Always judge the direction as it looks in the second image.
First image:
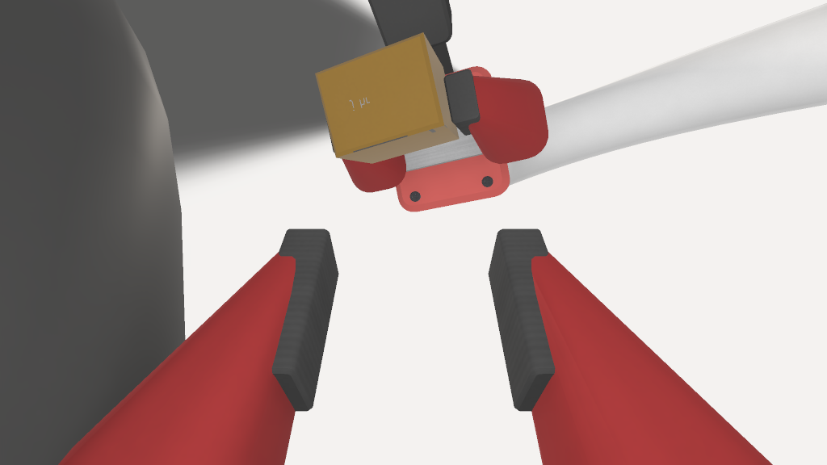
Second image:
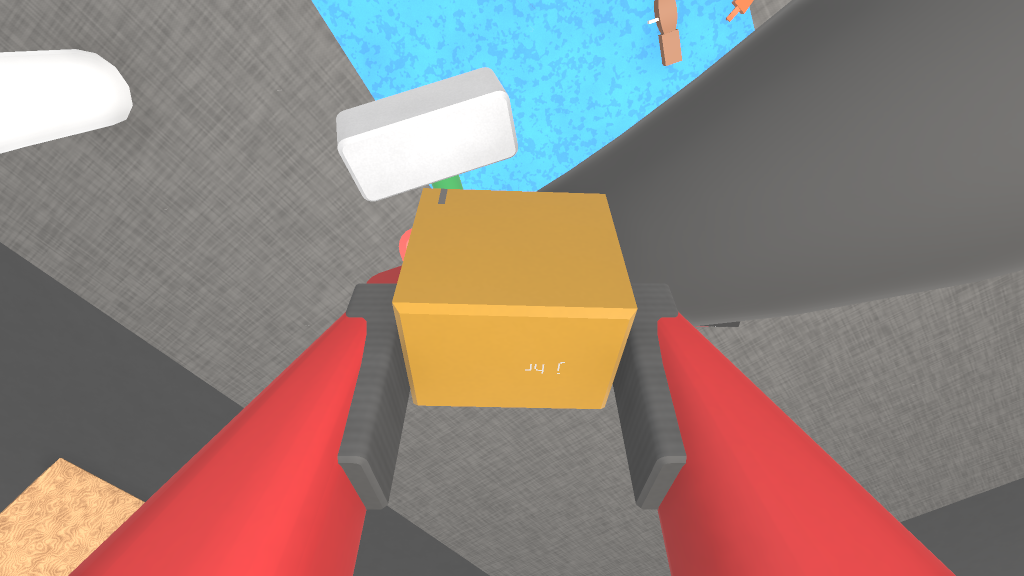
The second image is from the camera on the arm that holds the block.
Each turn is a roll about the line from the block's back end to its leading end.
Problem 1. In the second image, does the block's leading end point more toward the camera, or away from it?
Away

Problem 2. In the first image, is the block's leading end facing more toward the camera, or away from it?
Toward

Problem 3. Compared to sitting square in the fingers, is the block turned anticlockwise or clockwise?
Clockwise
